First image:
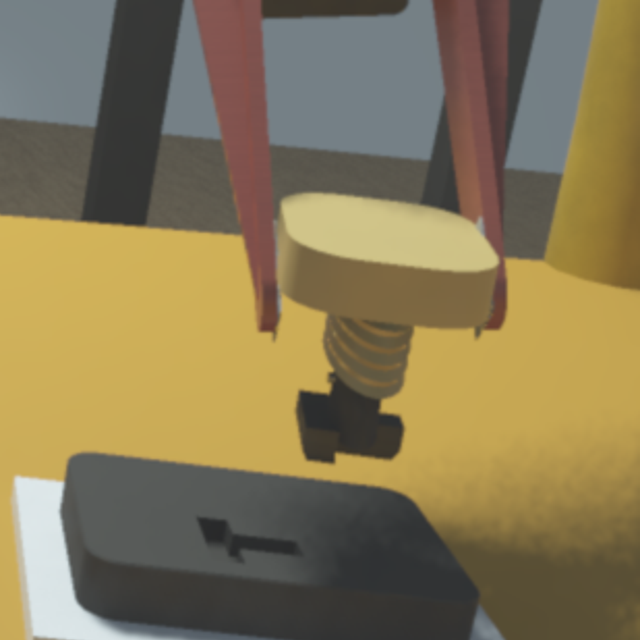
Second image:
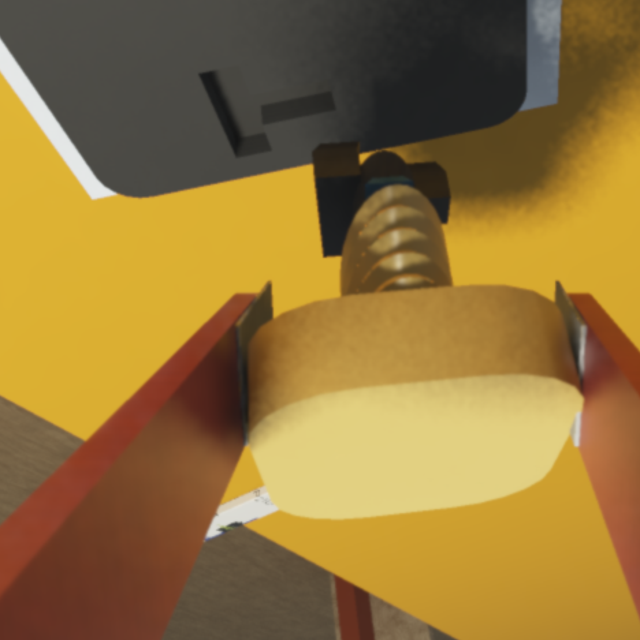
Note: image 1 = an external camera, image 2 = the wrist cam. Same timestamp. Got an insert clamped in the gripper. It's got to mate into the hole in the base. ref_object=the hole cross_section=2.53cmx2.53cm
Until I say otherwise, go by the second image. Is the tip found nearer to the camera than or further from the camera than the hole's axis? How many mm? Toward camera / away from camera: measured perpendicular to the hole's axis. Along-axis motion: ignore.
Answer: nearer, 4 mm

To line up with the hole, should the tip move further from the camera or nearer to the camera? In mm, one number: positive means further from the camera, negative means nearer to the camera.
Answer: +4

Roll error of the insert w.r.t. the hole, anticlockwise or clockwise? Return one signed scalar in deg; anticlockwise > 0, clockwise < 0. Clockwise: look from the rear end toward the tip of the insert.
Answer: -9

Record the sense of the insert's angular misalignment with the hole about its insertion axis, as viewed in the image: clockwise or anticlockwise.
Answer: clockwise

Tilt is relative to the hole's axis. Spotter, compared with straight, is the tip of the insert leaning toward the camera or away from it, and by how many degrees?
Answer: Toward the camera, 3°

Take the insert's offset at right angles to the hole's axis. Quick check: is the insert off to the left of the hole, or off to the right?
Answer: It's off to the right.

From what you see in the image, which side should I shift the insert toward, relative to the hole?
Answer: The left

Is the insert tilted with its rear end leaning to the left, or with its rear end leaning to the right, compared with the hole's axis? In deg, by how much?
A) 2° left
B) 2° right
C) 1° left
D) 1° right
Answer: A

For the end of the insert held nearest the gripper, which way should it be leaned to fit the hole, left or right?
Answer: right
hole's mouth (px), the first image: [252, 543]
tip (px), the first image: [346, 448]
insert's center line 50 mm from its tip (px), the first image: [379, 261]
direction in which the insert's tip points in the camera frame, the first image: [-0.09, 0.95, 0.30]
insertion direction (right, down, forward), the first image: [-0.14, 0.96, 0.25]
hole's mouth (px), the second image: [275, 106]
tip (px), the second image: [379, 177]
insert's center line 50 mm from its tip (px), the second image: [410, 412]
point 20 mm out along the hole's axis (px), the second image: [281, 173]
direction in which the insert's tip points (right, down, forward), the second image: [-0.13, -0.85, 0.51]
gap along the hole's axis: 28 mm
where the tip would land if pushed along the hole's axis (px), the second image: [361, 82]
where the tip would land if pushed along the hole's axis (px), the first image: [324, 549]
